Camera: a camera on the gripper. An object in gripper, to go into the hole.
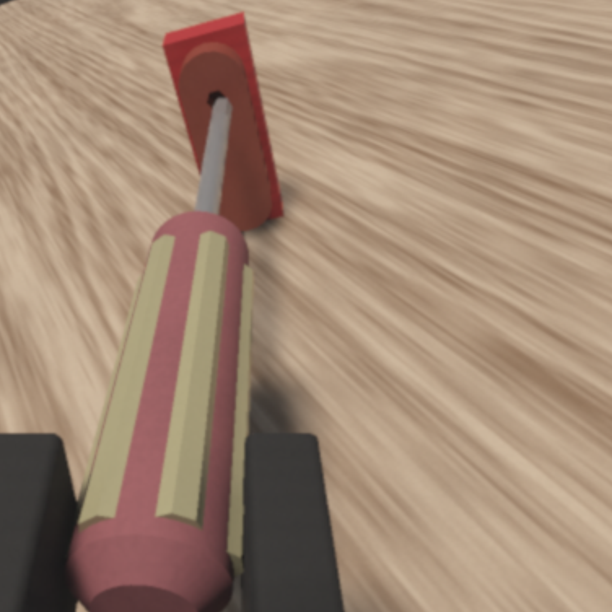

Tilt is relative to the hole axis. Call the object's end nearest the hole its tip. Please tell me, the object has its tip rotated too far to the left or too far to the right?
Too far to the right.

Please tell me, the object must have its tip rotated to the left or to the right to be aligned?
To the left.

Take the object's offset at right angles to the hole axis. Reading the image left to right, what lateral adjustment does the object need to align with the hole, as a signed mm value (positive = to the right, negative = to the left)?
-1.7 mm

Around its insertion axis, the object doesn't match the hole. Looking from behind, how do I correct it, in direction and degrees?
Counter-clockwise by 15°

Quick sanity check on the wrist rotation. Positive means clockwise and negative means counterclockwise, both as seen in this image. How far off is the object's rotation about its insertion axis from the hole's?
15°

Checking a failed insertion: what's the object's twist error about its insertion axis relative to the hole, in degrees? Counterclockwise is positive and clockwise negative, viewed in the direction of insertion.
-15°
